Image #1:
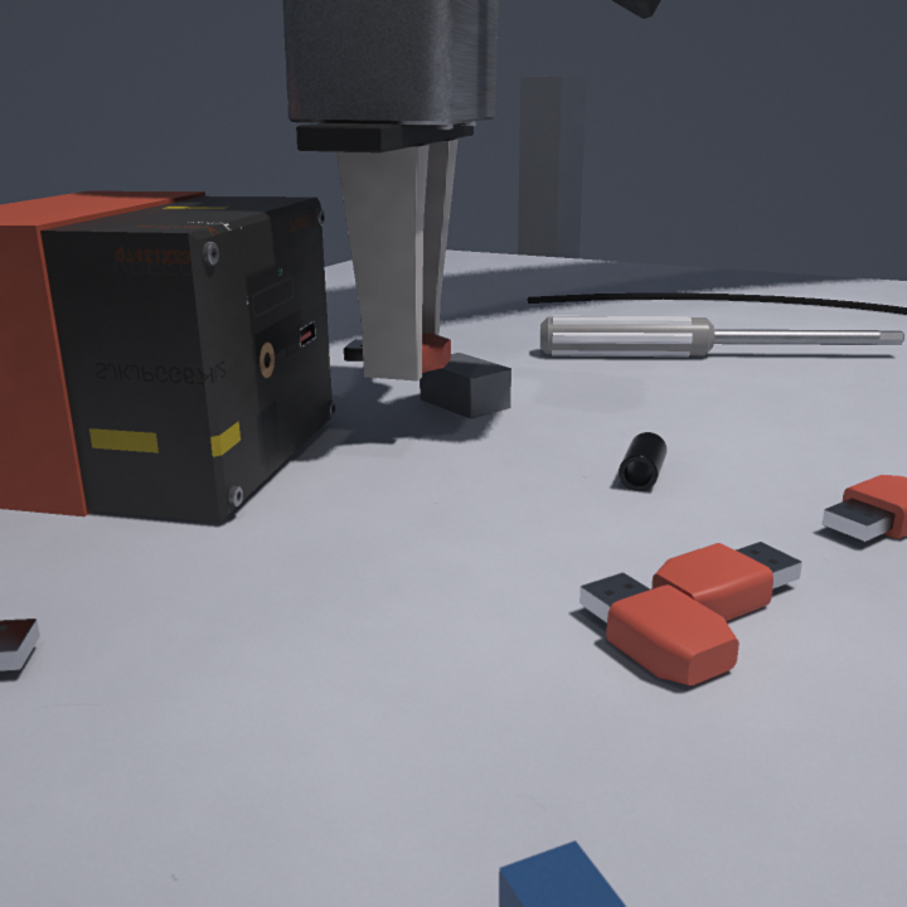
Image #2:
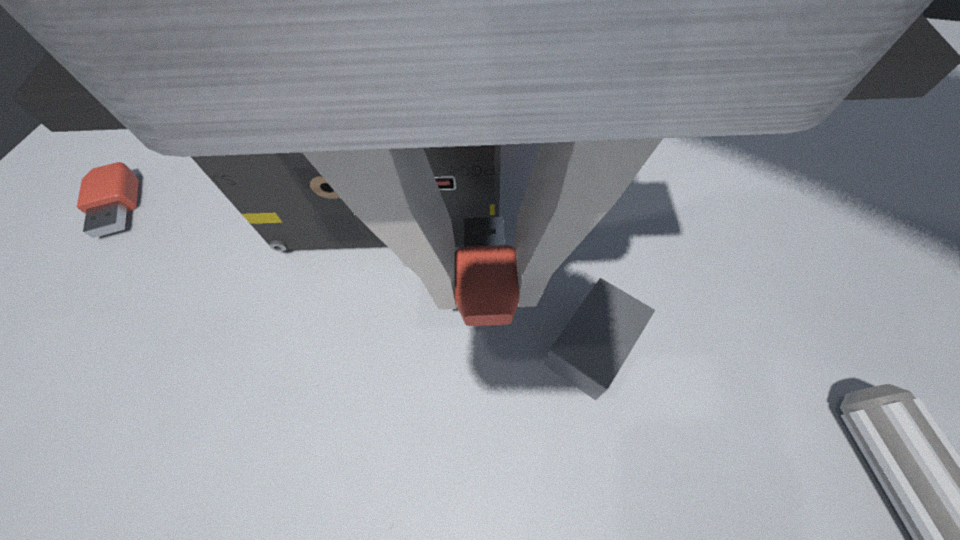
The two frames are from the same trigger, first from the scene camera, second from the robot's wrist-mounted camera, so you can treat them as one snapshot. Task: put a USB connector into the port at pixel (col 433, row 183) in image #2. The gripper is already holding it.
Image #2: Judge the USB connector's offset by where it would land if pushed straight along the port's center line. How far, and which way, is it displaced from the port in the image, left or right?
15.4 mm right

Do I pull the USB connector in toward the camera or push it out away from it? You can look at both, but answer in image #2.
Pull it in toward the camera, 7.4 mm.

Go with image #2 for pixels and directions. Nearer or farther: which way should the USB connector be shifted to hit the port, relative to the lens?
Nearer
